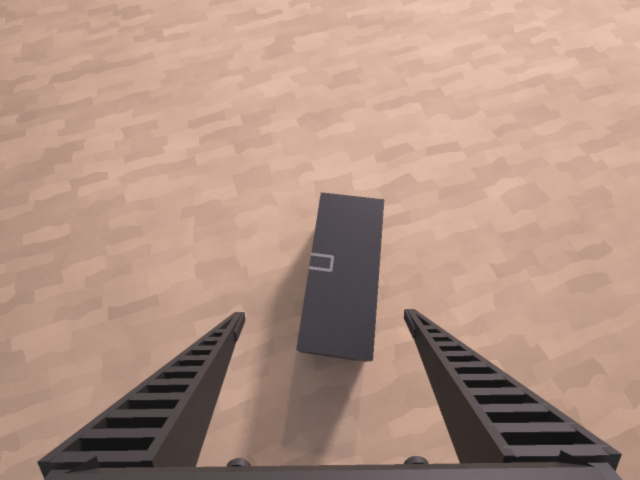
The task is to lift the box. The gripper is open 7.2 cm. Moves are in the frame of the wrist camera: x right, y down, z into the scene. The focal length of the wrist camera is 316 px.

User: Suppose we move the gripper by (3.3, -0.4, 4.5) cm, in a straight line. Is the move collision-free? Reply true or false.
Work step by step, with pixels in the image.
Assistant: Path of the gripper's tip: (324, 315) to (378, 291)
Height above the table: 6.5 cm to 2.4 cm
After 4.3 cm, a finger hits the box at (303, 306).
Answer: false

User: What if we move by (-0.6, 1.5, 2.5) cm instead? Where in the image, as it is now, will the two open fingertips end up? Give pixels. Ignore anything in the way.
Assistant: (245, 333) and (380, 331)

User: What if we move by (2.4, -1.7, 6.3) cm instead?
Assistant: (304, 266) and (414, 264)
